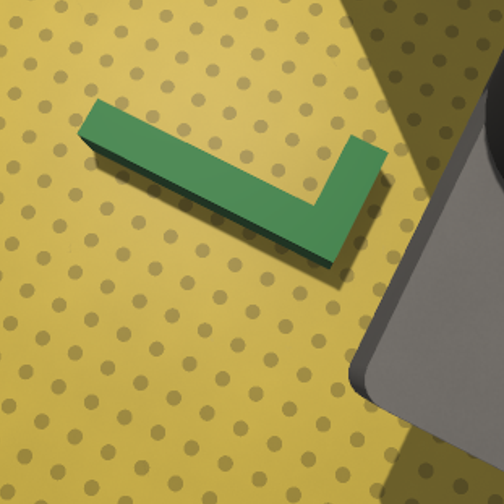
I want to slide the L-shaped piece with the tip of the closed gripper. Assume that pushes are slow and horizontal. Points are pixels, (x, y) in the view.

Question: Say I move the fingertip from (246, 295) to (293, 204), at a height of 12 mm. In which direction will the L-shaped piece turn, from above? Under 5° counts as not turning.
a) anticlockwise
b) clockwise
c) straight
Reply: a
